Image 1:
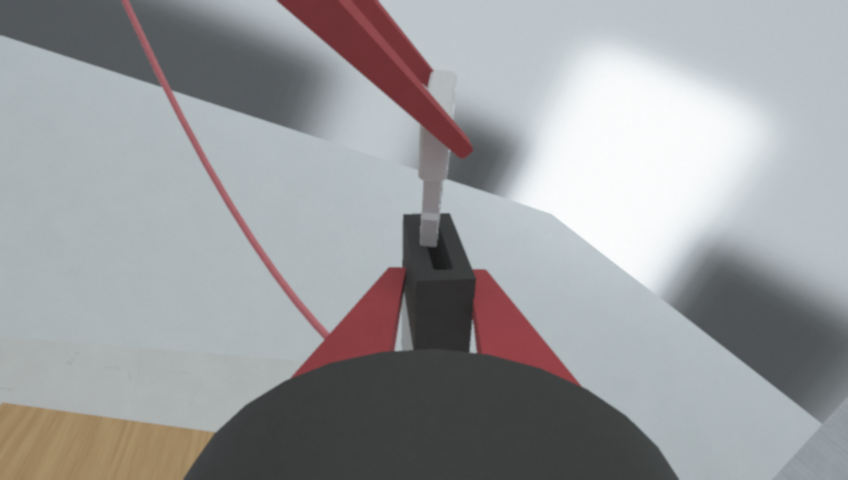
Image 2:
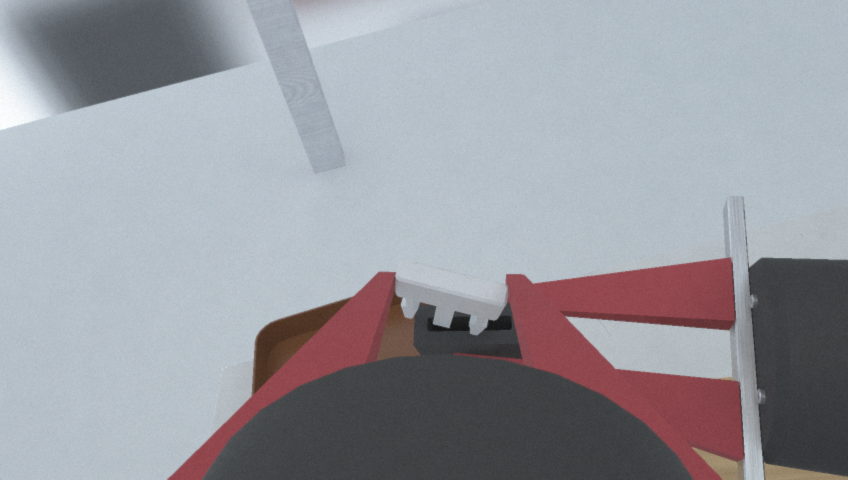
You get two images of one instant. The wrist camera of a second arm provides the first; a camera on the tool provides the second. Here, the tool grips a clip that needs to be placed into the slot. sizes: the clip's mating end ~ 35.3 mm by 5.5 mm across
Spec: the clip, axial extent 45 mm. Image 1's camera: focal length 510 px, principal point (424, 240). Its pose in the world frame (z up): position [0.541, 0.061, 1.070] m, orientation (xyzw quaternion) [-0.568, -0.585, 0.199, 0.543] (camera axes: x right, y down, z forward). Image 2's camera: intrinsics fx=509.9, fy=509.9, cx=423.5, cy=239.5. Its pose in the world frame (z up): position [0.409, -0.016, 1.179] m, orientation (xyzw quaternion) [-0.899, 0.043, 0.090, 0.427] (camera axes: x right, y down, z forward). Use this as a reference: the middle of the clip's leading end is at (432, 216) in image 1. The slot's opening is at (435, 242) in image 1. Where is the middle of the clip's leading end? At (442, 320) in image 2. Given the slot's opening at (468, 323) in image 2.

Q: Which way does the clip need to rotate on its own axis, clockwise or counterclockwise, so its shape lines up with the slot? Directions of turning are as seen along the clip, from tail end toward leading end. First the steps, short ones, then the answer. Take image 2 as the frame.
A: Across its leading end, its midline runs from (405, 311) to (479, 329)
Matched to the slot, that would run from (404, 318) to (479, 322)
So it's rolled about 12° clockwise
Answer: counterclockwise
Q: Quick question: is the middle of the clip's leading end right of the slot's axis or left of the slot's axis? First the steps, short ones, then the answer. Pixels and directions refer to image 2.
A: Leading end at (442, 320), slot at (468, 323)
Gap along the axis ≈ 4.6 mm
Pushed straight in, it lands at (443, 323)
Its miss has a component of 23.2 px left
Scale that way ≈ 2.33 px/mm
Offset = 23.2 / 2.33 = 10.0 mm
Answer: left
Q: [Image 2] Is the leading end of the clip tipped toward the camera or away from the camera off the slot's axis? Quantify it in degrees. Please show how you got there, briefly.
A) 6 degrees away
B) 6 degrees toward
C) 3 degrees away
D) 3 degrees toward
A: Leading end at (442, 320)
30 mm back along its center line: (448, 296)
If it were straight, that would be at (430, 294)
The difference has a component of 7.4 px toward the camera
At about 2.51 px/mm, that's 7.4 / 2.51 = 2.9 mm
Its tail end leans asin(2.9 / 30) = 6° that way, so its leading end points away from the camera
Answer: A
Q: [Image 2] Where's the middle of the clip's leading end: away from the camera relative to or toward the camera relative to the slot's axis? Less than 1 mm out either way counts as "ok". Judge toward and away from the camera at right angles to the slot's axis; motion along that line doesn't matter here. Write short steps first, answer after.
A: Image 2: leading end at (442, 320), slot at (468, 323)
Image 1: leading end at (432, 216), slot at (435, 242)
Let g be the gap along the axis, d the offset away from image 2's camera, and s the offset to the right in image 2
s ≈ -9.9 mm
In image 2 it looks 4.8 mm out along the axis: 0.32 g + 0.95 d + 0.07 s = 4.8
In image 1 it looks 9.0 mm out along the axis: 0.89 g + 0.24 d - 0.39 s = 9.0
Solving: g = 4.6 mm, d = 4.2 mm
Answer: away
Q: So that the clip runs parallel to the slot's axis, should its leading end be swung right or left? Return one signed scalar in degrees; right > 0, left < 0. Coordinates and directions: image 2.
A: +12
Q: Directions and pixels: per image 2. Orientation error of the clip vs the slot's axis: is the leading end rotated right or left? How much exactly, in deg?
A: left, 12 degrees
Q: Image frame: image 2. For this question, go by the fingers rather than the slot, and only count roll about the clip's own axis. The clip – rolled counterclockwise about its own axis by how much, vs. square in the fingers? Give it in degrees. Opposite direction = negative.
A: -12
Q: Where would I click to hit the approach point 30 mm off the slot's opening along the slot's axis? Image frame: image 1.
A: (439, 156)
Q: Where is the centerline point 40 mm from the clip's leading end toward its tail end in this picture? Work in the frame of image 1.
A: (439, 111)
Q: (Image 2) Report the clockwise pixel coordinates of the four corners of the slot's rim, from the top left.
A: (427, 317), (511, 315), (512, 330), (426, 331)
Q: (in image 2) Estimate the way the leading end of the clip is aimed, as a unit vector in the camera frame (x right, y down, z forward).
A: [-0.05, 0.44, 0.90]
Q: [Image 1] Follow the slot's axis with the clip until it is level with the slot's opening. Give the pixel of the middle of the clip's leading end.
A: (431, 228)
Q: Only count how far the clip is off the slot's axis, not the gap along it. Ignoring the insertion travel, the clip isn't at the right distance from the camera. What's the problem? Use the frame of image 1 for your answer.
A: It's too far from the camera.
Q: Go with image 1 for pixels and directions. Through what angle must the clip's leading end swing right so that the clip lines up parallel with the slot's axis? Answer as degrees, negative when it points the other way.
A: +1
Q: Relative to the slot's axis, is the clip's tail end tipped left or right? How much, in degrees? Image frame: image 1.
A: right, 1 degree
